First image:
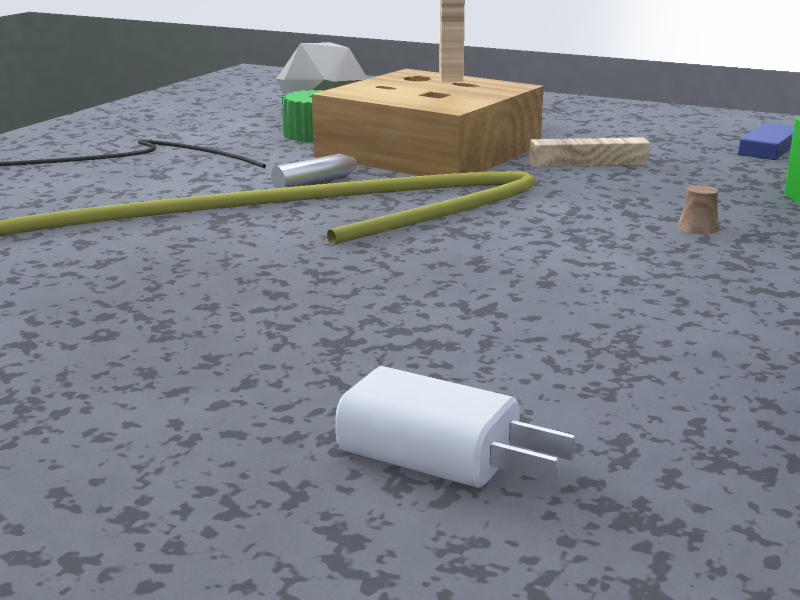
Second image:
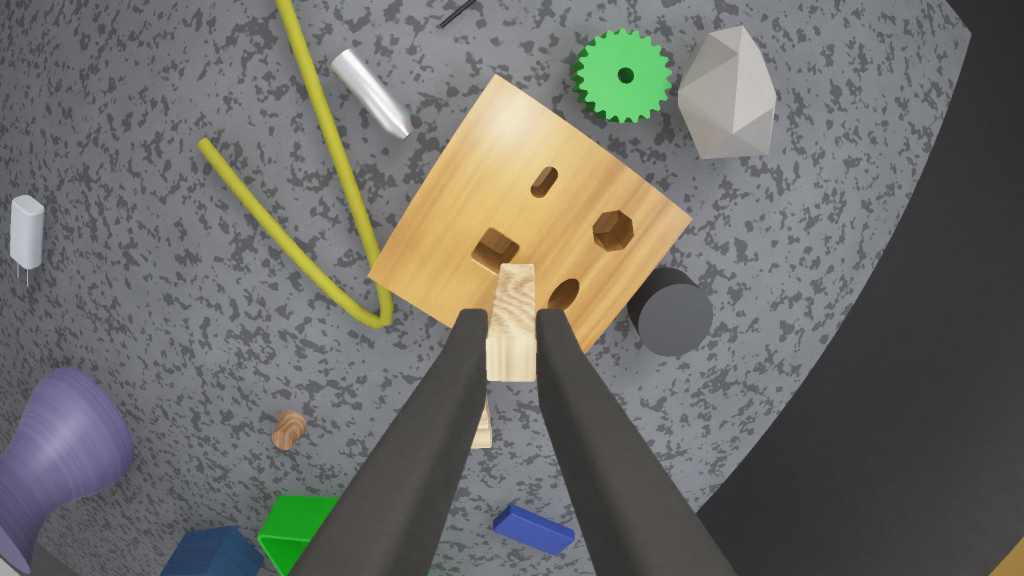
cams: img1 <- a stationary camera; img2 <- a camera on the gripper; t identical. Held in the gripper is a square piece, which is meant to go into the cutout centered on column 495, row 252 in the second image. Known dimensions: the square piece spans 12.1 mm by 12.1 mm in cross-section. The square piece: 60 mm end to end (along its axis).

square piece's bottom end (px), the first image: (451, 79)
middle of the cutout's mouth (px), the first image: (435, 94)
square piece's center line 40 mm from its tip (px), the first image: (452, 1)
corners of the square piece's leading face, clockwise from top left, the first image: (439, 77), (462, 76), (463, 82), (440, 82)
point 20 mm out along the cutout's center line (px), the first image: (436, 55)
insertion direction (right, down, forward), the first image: [-0.01, 0.93, 0.38]
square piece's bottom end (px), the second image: (517, 279)
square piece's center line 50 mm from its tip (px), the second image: (512, 341)
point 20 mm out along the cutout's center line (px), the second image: (492, 269)
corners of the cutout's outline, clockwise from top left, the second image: (489, 226), (521, 247), (500, 276), (469, 256)
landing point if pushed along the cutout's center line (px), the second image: (516, 274)
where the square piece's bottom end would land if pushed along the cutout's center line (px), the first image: (451, 91)
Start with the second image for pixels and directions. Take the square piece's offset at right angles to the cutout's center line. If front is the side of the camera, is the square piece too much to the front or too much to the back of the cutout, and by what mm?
Too much to the back, 8 mm.
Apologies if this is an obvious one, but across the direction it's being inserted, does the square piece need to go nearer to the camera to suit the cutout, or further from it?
nearer
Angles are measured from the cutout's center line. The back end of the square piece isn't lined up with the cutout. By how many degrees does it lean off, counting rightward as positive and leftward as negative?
-2°
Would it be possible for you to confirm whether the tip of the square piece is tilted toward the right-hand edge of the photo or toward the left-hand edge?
It is tilted toward the right-hand edge.
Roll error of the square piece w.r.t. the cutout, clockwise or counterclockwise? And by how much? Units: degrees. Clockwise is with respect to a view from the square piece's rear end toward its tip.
counterclockwise, 34°
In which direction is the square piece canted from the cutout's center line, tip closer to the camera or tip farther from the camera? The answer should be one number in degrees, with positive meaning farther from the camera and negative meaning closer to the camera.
1
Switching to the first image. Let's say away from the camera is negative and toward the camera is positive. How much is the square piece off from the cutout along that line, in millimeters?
-9 mm
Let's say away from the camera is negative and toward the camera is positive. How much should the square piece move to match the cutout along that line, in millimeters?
+9 mm
